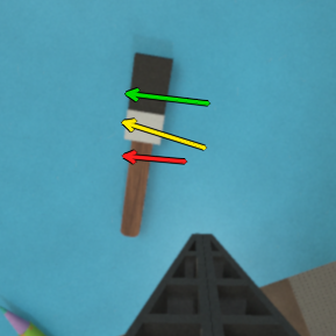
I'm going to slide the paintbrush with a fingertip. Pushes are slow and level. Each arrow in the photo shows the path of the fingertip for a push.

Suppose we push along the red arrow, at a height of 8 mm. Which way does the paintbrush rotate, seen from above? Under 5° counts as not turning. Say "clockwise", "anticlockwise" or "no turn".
clockwise
